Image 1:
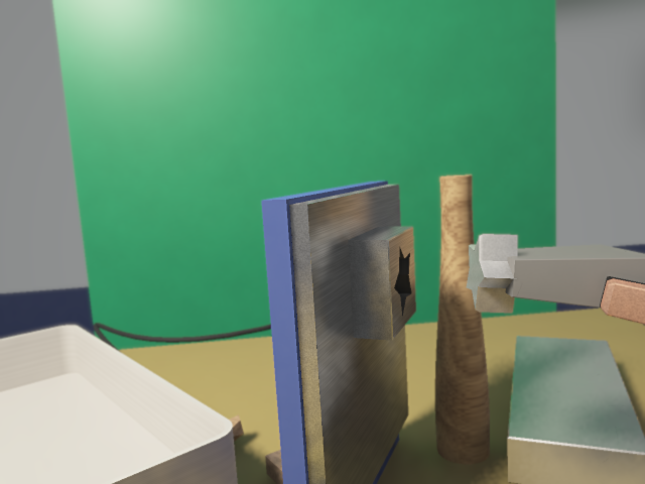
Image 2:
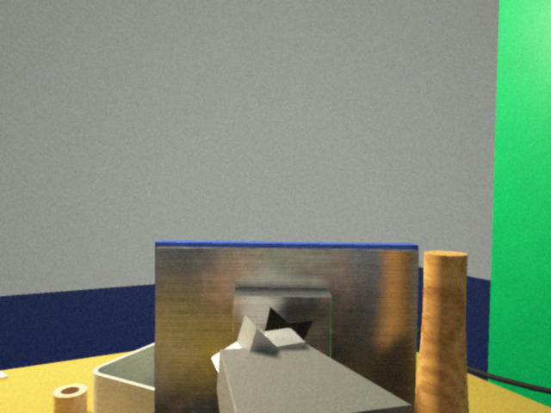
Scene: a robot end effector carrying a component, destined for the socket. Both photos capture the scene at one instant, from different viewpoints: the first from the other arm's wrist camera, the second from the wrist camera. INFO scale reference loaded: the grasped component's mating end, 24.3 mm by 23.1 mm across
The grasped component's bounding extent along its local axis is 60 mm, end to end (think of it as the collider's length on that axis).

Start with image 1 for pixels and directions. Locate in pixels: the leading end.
(474, 271)

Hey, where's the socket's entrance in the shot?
(403, 279)

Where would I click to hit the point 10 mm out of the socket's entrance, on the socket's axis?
(432, 280)

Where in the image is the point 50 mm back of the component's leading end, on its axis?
(635, 276)

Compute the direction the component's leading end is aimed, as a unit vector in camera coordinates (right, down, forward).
[-1.00, -0.03, 0.04]

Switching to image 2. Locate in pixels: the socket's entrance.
(281, 342)

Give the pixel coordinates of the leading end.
(253, 353)

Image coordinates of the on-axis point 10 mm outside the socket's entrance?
(282, 353)

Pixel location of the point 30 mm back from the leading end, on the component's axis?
(294, 408)

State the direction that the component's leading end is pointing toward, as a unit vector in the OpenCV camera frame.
[-0.35, -0.13, 0.93]

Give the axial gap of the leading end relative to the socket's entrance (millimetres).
25.0 mm

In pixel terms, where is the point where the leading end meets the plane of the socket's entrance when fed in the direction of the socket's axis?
(256, 327)

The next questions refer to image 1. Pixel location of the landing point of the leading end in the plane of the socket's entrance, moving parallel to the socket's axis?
(396, 269)

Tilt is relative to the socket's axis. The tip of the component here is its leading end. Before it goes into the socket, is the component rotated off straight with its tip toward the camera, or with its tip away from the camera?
It's rotated with its tip toward the camera.

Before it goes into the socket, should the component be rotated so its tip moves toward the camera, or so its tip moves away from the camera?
It should be rotated so its tip moves away from the camera.

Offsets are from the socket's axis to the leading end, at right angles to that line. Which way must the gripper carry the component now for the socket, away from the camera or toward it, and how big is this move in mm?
Away from the camera, 9.6 mm.

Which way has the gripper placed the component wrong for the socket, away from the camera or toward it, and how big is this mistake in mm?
Toward the camera, 9.6 mm.

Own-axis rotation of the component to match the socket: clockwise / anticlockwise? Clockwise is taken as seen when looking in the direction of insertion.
anticlockwise

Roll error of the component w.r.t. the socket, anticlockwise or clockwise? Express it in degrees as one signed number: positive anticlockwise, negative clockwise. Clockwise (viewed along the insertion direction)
-4
